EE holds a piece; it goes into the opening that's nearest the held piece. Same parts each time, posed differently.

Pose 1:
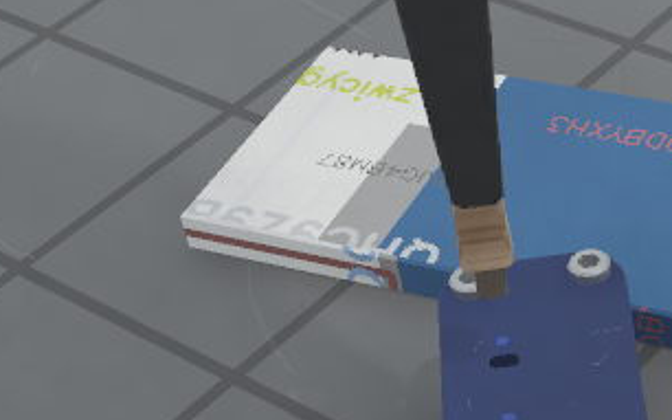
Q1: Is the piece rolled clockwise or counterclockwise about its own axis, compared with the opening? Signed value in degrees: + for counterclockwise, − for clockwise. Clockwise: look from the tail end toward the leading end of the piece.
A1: 0

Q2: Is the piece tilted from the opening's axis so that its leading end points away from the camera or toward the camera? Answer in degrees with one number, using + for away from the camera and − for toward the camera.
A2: 0

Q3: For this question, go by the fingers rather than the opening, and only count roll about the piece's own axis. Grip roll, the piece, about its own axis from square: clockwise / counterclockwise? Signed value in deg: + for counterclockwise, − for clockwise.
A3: 0
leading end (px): (492, 292)

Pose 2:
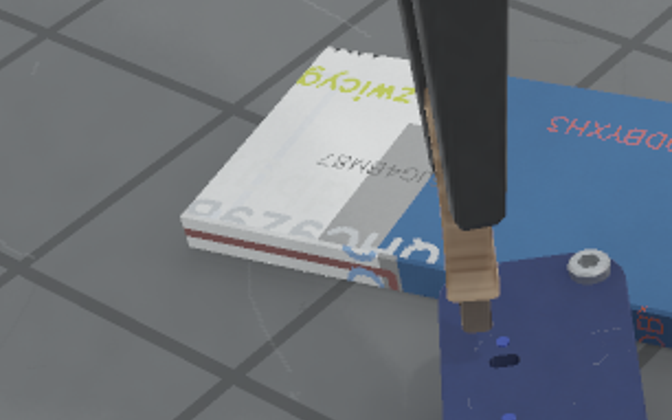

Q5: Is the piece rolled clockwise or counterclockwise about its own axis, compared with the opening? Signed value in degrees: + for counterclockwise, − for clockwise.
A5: -1

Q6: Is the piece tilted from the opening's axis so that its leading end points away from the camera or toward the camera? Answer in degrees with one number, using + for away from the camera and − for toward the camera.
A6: -6

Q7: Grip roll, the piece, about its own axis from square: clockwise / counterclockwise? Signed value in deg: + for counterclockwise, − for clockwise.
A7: -12
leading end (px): (477, 327)

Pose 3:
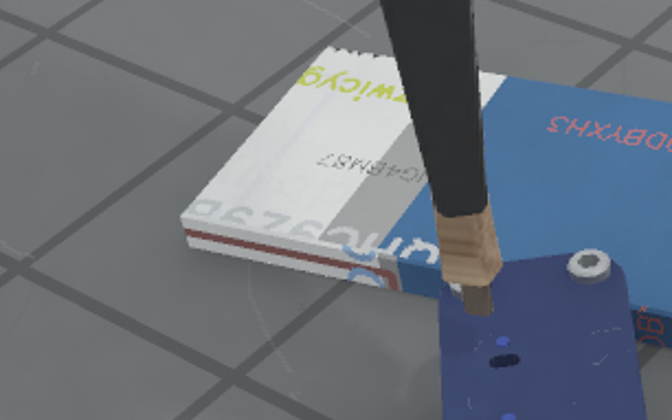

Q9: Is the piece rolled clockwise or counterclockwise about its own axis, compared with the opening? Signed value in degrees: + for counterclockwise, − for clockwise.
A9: -25

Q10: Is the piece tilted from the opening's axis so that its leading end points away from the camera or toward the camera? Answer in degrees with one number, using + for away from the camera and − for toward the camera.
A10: -6

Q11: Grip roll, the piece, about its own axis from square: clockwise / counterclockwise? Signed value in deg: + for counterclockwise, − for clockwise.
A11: -25
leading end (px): (479, 310)
